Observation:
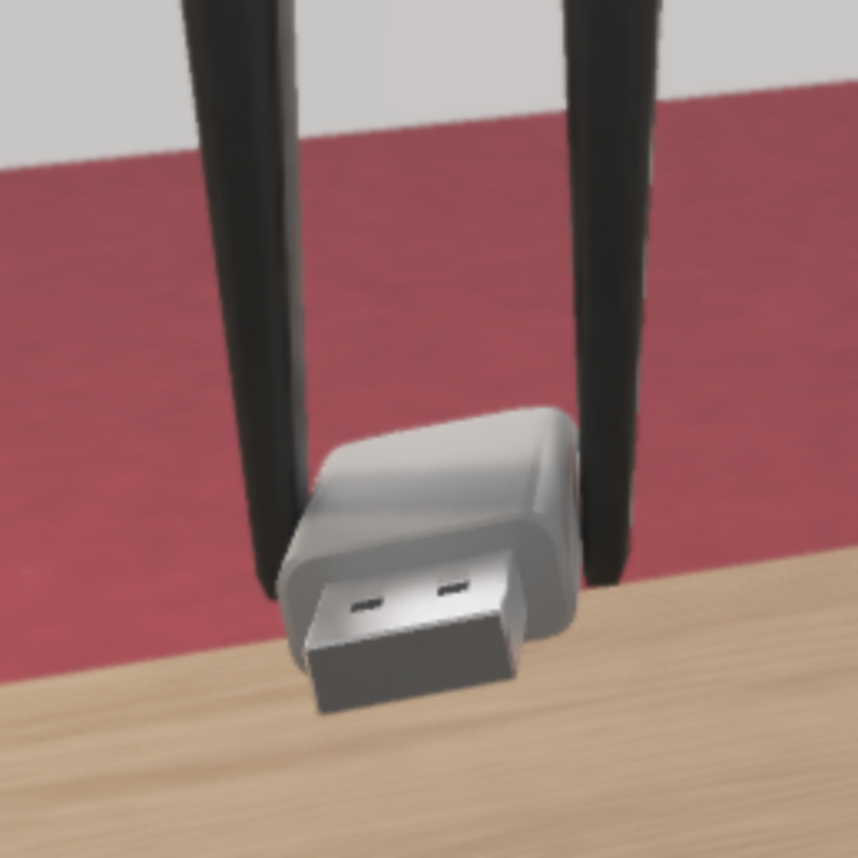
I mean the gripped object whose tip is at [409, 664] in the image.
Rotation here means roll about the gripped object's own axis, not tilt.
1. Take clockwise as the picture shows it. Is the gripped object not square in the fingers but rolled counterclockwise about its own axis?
Yes
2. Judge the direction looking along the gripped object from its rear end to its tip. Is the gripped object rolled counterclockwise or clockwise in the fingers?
Clockwise
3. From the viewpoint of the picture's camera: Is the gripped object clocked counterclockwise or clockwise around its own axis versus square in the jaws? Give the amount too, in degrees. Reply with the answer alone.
Counterclockwise, 9 degrees
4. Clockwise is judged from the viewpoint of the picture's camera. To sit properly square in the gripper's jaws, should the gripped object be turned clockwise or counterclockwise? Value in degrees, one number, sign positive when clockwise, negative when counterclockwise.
+9
